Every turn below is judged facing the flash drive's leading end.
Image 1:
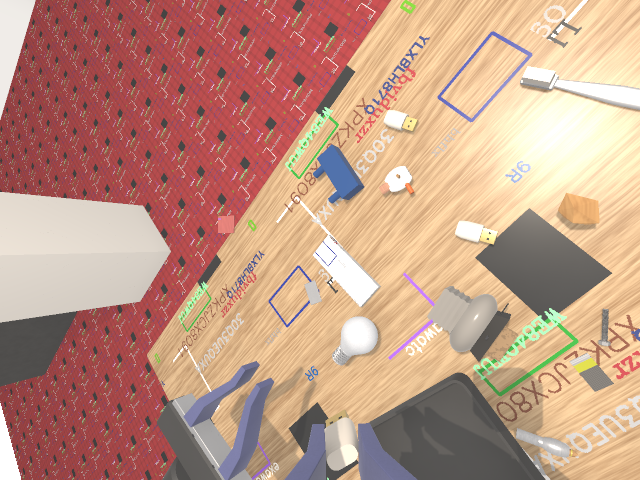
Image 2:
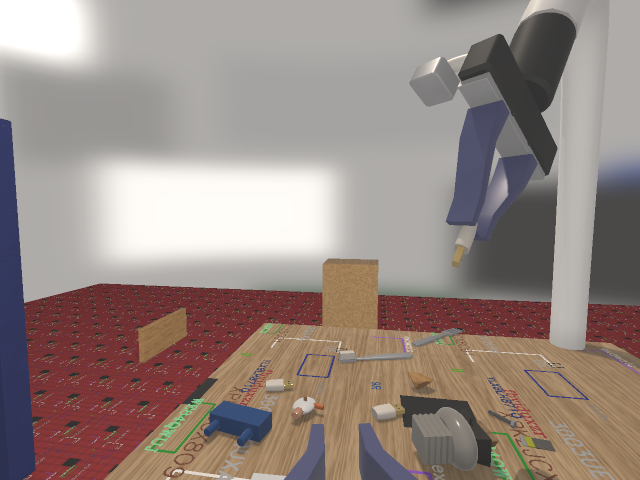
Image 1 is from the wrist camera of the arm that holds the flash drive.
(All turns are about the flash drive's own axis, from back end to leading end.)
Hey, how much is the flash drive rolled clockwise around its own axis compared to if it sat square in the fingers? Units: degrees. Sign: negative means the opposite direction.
29.3
